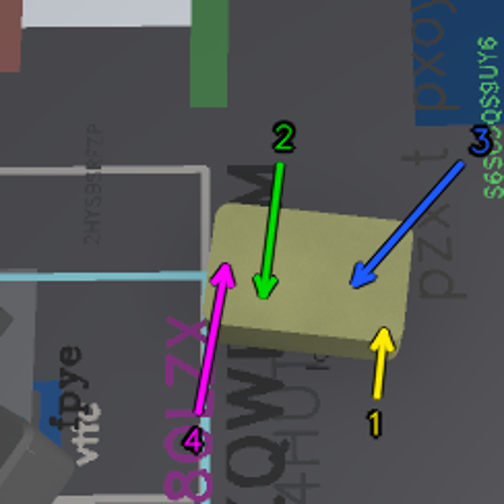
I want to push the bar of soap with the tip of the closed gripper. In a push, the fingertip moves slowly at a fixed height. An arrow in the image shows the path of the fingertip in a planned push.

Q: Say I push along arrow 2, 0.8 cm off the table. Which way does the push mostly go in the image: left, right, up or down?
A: down

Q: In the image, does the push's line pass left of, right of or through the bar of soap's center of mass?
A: Left of it

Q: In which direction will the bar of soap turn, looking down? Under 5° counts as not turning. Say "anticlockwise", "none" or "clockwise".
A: anticlockwise
